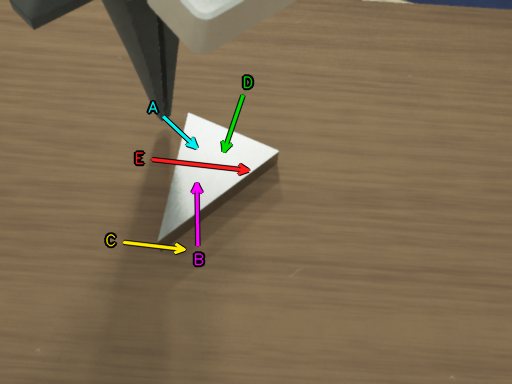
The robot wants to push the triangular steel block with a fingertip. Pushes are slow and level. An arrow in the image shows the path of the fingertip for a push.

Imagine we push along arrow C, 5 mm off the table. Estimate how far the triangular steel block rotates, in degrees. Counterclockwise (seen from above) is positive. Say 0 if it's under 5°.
16

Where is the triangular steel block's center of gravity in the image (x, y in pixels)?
[210, 171]
